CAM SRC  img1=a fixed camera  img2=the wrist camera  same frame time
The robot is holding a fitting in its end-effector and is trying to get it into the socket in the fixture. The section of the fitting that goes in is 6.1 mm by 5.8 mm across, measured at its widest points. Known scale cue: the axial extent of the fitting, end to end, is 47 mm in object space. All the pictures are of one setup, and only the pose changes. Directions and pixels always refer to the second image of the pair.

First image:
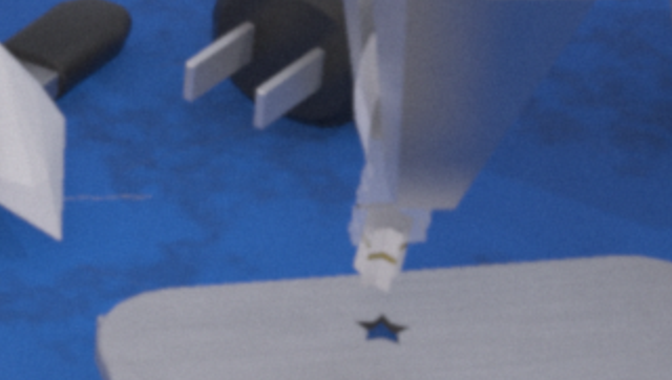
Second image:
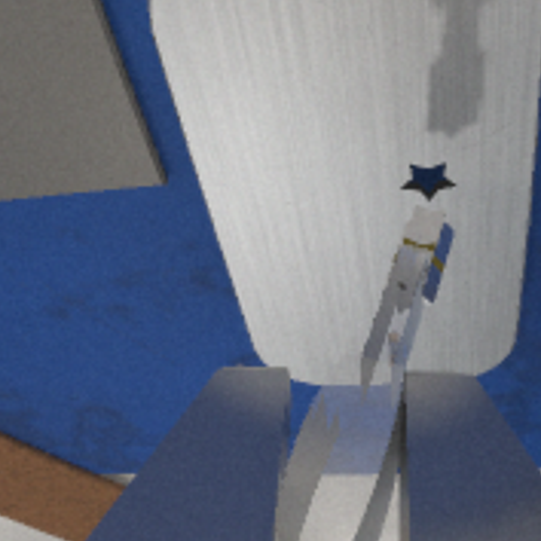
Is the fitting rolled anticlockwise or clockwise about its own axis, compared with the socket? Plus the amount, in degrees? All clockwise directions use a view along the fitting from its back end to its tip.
3° clockwise

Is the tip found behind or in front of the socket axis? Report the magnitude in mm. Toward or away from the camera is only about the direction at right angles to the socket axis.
2.1 mm in front

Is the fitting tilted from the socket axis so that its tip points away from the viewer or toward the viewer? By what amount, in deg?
2° away
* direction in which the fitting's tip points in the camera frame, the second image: [0.29, -0.75, 0.59]
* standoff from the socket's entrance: 8.9 mm

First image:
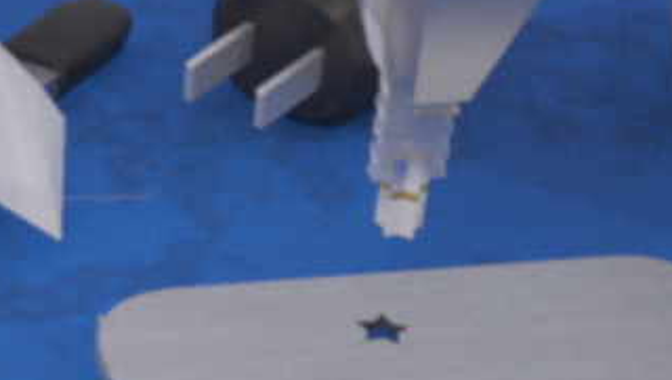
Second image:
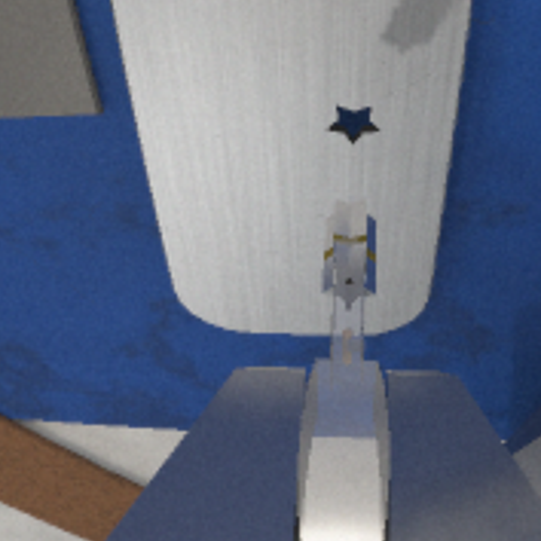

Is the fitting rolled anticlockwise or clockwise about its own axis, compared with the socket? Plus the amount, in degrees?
0°

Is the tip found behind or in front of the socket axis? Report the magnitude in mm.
0.0 mm

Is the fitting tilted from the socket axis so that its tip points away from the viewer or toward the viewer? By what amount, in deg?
0°
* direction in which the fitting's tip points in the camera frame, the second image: [0.02, -0.79, 0.61]
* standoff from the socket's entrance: 16.5 mm
